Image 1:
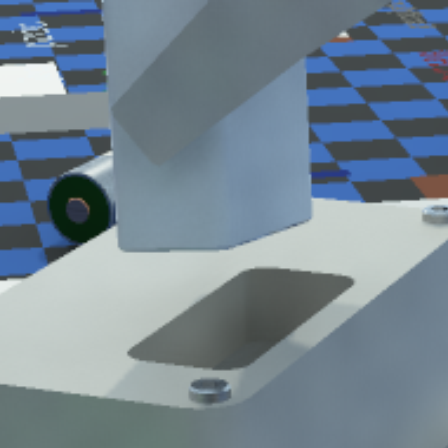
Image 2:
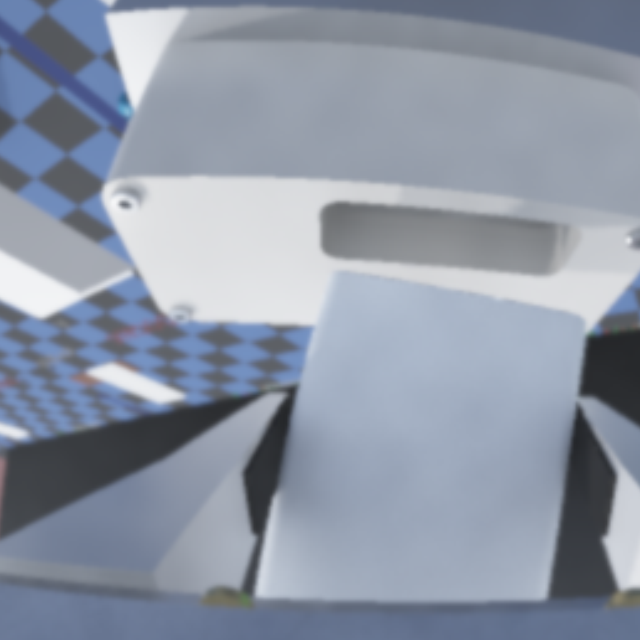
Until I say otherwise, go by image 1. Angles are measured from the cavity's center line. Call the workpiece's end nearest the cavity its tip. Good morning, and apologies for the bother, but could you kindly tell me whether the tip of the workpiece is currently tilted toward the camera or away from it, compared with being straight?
Toward

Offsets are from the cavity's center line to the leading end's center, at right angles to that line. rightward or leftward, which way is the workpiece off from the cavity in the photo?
leftward

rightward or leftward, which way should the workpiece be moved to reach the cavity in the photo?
rightward

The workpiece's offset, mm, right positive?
-4 mm
